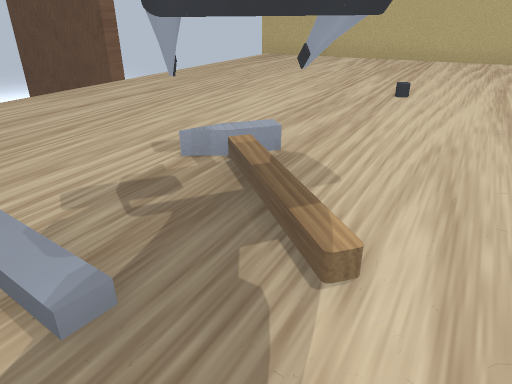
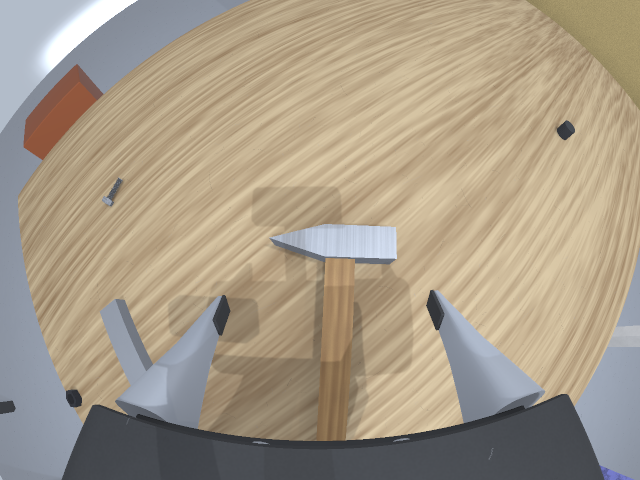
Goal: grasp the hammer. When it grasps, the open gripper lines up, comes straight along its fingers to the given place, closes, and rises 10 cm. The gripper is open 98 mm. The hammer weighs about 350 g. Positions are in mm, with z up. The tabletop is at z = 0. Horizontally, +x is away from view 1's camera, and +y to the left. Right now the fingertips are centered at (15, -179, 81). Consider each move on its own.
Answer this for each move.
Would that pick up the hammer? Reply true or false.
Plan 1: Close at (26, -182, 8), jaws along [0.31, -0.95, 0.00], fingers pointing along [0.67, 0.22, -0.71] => true
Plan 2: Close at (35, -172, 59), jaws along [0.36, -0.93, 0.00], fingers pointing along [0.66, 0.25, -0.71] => false
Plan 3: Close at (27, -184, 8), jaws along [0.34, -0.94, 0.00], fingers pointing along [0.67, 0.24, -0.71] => true
